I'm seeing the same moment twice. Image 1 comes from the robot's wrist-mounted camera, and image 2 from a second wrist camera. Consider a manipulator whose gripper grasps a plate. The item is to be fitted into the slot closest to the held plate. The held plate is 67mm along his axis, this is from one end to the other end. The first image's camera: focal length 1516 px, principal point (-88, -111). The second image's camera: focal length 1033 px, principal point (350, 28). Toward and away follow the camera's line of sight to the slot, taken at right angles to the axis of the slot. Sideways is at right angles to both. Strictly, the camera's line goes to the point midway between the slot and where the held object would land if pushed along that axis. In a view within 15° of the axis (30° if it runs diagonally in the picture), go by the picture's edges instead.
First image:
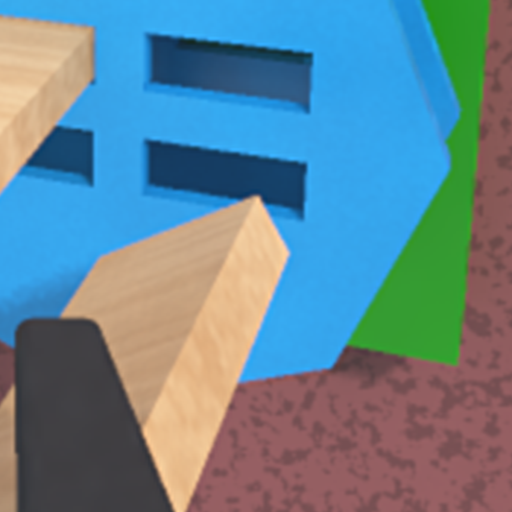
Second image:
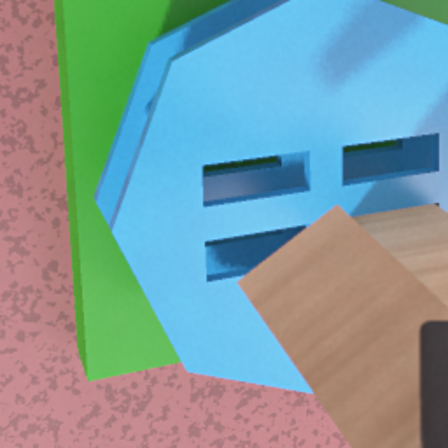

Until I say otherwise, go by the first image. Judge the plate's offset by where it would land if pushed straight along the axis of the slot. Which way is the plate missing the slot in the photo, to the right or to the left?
It's missing it to the right.
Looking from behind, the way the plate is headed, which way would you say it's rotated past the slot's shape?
Counterclockwise.
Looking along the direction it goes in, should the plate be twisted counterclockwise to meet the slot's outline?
No.
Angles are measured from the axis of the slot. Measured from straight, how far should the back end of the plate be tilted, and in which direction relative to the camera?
2°, away from the camera
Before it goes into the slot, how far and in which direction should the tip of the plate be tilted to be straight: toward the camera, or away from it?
2° toward the camera
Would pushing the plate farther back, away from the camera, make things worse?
No
